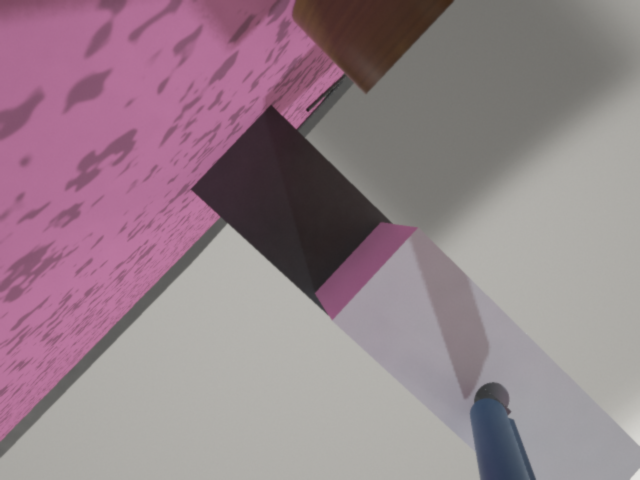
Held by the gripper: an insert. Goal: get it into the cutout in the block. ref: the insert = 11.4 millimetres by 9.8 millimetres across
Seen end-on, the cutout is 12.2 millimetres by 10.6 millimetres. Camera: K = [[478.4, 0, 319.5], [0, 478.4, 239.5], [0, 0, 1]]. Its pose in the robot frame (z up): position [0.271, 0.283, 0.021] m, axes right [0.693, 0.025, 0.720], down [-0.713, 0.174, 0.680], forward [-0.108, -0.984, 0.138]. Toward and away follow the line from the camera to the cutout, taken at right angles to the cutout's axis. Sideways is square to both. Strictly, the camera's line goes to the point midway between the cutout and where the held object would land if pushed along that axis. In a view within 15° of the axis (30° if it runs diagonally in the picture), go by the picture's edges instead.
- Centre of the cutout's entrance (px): (491, 400)
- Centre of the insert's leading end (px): (488, 415)
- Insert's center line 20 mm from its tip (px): (497, 451)
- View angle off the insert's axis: 23°
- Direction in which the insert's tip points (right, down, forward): [0.24, -0.06, 0.97]
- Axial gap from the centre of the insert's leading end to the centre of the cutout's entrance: 3.4 mm
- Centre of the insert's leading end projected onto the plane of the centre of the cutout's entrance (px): (482, 410)

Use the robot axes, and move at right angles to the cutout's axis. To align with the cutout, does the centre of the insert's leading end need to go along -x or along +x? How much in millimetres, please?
3.8 mm +x

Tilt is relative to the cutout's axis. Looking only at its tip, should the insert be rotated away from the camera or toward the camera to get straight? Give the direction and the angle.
Toward the camera, 16°

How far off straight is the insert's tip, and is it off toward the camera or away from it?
16°, away from the camera

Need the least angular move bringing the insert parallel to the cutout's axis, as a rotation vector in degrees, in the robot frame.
[15, -2, -14]

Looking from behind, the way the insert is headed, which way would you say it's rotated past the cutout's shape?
Counterclockwise.

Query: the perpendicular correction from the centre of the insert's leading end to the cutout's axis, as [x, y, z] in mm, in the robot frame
[3.8, -0.5, 0.0]

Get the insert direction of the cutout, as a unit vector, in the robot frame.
[-0.14, -0.99, 0.00]
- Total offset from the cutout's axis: 3.9 mm
